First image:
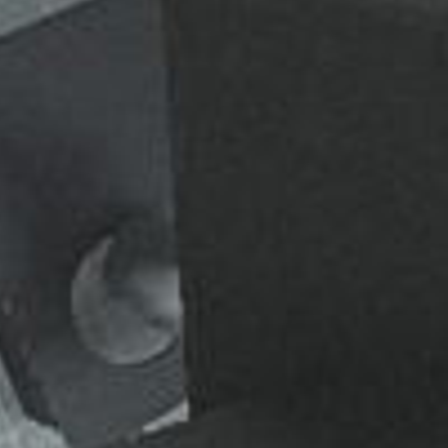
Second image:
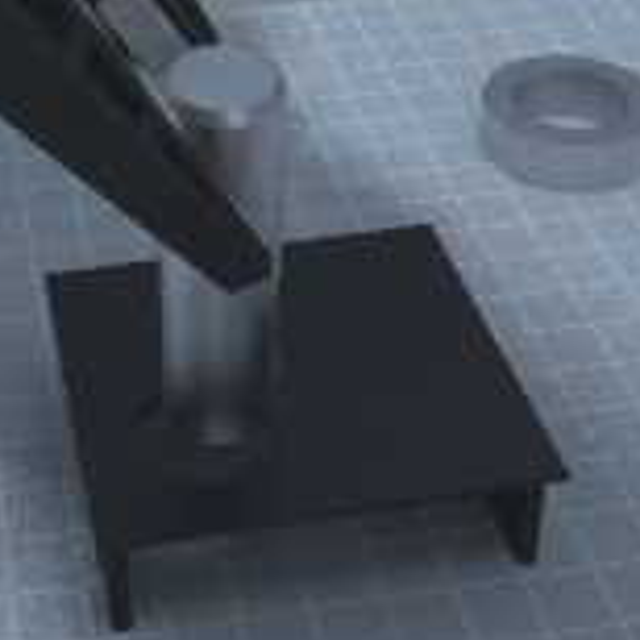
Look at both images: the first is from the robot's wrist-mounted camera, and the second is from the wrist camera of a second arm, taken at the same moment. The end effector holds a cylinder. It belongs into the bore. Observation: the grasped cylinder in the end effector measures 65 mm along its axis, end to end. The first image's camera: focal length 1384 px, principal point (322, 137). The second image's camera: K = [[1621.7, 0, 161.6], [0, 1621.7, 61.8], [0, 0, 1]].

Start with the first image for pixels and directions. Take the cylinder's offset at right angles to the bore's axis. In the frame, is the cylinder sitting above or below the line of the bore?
Above

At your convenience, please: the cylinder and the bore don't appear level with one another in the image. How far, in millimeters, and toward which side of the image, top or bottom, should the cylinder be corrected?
Toward the bottom, 5.8 mm

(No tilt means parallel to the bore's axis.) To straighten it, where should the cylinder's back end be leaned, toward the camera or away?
It should be leaned toward the camera.

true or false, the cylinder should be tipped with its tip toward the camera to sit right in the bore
false

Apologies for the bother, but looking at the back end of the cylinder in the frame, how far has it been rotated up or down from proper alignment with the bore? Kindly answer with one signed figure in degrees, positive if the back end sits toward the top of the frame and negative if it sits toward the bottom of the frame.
-7°

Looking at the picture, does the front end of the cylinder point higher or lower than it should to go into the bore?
higher

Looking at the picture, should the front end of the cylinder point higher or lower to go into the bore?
lower
